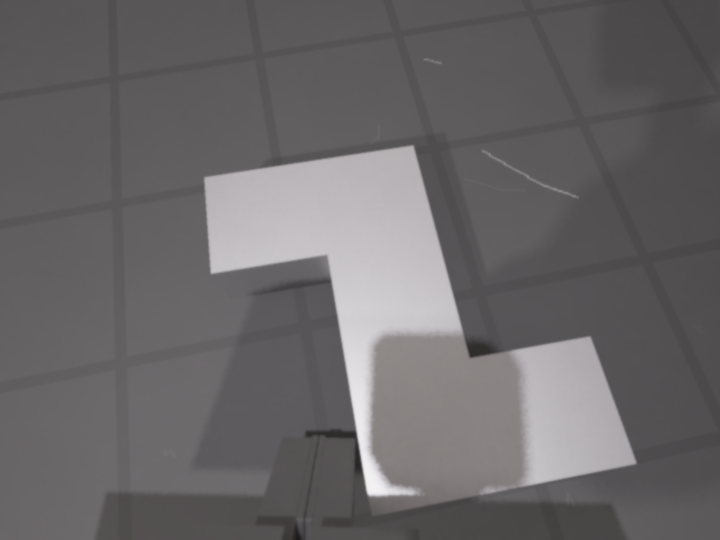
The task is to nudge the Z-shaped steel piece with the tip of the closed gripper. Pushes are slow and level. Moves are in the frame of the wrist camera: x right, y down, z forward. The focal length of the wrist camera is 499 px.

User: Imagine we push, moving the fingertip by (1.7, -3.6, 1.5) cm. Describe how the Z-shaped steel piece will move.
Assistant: It slides, and turns counterclockwise by about 20° (seen from above).

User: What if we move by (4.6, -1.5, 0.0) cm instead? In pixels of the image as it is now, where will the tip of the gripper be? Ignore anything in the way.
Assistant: (518, 407)

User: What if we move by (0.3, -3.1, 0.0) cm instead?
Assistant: (333, 341)

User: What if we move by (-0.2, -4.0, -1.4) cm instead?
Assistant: (306, 303)

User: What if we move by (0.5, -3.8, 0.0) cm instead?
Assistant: (339, 309)
